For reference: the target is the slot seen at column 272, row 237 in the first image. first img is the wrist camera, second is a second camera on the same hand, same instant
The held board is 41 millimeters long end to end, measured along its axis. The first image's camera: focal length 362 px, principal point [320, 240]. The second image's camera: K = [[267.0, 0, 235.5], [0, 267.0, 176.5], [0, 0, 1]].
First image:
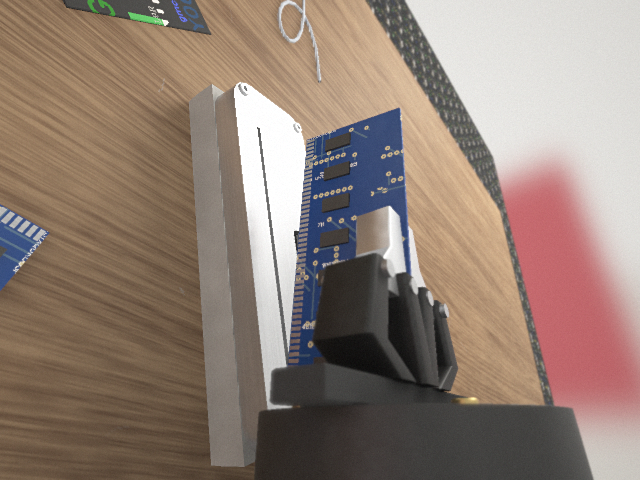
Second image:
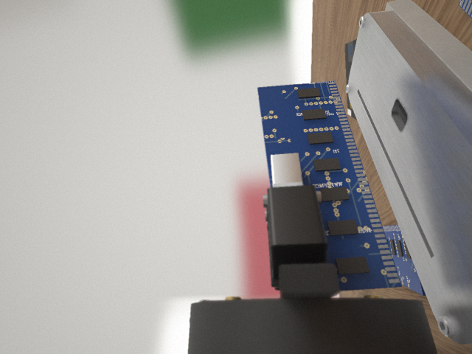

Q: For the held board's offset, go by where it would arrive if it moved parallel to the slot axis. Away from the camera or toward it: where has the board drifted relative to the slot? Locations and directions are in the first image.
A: Toward it

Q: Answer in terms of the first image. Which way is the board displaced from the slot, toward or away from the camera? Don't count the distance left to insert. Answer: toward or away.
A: toward

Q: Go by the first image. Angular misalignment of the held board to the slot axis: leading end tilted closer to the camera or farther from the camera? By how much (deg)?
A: Closer, 0.8°

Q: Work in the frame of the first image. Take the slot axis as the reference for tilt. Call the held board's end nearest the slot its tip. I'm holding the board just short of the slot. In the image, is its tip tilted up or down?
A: Up

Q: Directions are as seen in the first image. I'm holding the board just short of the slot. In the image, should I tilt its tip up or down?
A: Down

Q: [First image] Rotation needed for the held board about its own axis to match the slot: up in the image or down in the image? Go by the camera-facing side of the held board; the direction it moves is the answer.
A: Down

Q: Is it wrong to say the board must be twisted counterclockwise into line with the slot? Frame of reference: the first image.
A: No
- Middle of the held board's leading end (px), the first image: [298, 247]
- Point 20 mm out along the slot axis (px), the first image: [315, 222]
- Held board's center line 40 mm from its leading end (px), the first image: [406, 226]
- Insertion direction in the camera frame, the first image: [-0.83, 0.28, 0.48]
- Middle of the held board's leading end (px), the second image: [361, 163]
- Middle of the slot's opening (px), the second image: [384, 150]
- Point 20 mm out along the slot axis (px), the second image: [338, 152]
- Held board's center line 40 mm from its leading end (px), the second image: [269, 171]
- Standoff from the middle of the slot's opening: 1.16 cm
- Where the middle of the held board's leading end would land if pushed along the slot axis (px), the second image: [389, 162]
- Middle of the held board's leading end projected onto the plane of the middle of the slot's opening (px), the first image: [273, 255]

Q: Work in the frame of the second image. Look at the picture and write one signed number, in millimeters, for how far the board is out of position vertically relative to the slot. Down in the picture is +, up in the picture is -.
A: +5.4 mm

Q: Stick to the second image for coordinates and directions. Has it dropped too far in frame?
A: Yes
